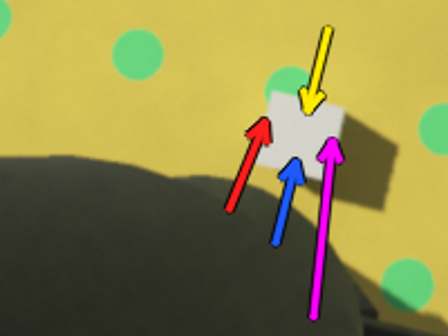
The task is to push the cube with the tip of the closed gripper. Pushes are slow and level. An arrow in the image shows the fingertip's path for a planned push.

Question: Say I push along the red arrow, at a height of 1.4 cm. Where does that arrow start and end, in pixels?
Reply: From (229, 209) to (265, 122)

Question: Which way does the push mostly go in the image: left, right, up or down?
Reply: up

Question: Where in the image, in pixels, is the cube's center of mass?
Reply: (302, 136)

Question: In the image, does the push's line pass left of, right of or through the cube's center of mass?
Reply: Left of it

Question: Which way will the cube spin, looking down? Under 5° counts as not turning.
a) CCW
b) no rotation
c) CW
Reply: c
